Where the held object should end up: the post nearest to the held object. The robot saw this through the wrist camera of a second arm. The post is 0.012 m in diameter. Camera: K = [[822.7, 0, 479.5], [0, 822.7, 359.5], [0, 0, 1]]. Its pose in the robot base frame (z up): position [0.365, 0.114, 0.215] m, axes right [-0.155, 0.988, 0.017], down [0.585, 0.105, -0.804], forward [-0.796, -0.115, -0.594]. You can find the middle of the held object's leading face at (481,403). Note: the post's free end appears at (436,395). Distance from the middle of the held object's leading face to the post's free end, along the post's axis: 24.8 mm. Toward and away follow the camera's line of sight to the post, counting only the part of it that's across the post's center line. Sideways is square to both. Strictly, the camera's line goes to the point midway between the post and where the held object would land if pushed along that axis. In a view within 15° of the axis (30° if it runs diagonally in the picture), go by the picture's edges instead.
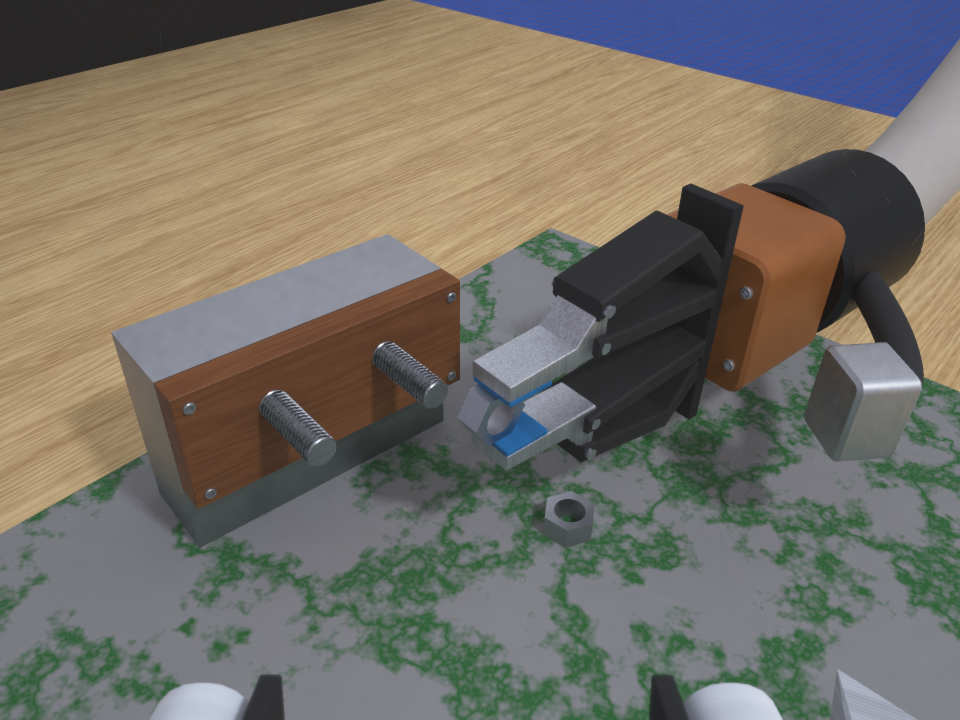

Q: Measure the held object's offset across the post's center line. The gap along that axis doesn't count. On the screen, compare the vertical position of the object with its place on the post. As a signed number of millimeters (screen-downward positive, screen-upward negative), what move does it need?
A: +7.7 mm
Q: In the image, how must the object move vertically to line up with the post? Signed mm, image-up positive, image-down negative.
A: -7.7 mm
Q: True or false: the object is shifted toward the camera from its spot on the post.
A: True
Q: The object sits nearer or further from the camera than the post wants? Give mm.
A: Nearer, 9.3 mm.
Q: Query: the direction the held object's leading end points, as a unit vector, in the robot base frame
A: [-0.64, -0.77, 0.01]
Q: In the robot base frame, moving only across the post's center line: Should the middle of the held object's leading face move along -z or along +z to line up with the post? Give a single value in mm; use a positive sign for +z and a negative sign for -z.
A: -12.1
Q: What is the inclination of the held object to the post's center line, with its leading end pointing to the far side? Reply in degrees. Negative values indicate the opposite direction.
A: -1
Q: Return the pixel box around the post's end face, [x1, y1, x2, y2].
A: [423, 382, 448, 409]
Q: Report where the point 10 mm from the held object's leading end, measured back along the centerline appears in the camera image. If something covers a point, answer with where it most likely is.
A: (500,418)
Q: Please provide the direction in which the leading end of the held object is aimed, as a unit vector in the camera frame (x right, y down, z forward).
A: [-0.66, -0.47, 0.59]
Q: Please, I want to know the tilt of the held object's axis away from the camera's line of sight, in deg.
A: 56°
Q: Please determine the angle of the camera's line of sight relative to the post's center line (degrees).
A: 52°
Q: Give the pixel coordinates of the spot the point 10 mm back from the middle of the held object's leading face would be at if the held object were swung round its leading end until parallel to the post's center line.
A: (500,418)
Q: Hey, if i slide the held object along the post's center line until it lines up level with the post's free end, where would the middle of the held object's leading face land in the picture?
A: (436,369)
